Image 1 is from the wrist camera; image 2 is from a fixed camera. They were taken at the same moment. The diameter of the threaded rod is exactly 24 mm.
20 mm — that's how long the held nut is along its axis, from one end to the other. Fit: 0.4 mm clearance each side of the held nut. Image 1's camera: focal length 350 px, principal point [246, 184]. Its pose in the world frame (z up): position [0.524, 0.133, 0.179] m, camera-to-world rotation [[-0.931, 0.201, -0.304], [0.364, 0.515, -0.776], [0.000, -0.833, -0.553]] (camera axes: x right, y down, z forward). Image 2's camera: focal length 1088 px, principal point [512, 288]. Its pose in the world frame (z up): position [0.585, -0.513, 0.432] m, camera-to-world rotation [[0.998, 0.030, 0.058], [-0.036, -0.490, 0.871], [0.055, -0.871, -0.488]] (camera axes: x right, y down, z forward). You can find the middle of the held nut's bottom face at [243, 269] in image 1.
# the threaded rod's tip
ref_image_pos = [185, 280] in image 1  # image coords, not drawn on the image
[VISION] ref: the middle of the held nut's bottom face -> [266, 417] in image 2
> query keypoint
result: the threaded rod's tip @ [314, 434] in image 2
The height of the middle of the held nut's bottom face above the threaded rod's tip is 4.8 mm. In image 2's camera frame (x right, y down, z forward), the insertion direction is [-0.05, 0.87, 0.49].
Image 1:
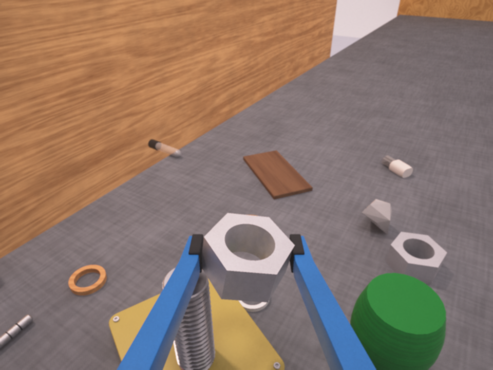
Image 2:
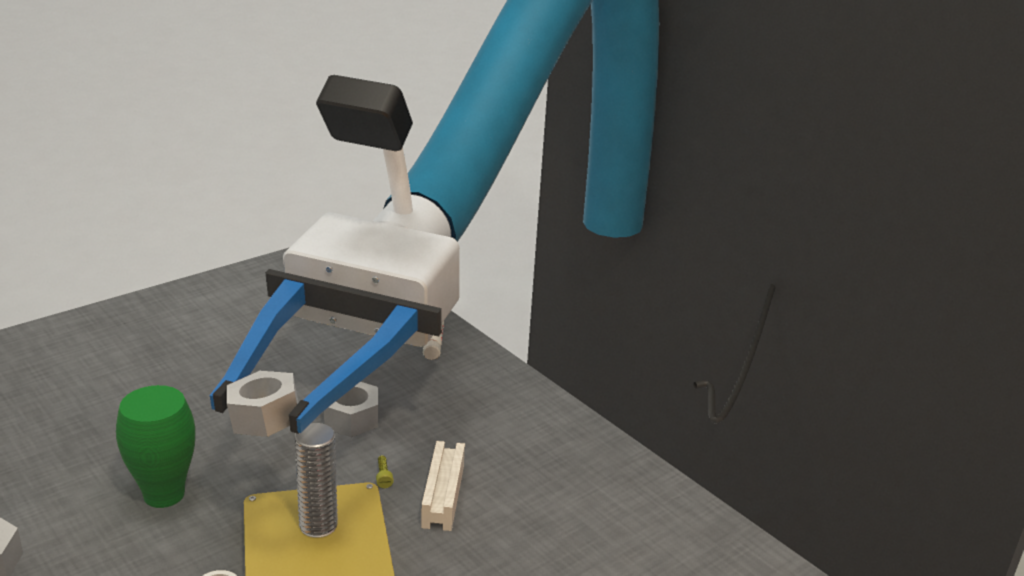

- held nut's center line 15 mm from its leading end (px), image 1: [248, 249]
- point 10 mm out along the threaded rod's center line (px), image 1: [183, 266]
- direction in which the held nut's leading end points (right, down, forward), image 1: [-0.16, 0.81, 0.57]
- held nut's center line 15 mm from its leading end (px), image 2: [262, 396]
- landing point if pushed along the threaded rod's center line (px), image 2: [267, 424]
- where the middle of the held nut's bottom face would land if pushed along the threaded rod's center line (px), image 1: [243, 275]

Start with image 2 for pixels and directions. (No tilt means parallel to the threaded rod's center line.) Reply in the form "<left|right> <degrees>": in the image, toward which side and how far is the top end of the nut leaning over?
left 7

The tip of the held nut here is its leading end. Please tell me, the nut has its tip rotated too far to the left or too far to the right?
Too far to the right.

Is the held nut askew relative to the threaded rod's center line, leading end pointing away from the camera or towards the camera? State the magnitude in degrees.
6° towards

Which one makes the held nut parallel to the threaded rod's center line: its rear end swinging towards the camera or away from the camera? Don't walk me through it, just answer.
towards

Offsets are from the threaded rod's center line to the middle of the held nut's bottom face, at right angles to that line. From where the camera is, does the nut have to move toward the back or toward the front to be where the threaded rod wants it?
front

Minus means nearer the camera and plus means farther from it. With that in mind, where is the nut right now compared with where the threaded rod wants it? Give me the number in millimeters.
+13.0 mm

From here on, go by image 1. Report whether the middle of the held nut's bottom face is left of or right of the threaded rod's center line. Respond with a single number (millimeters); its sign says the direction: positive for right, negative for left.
30.0

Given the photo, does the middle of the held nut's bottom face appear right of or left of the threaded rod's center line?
right

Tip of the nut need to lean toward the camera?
Yes

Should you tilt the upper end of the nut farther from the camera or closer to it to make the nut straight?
farther
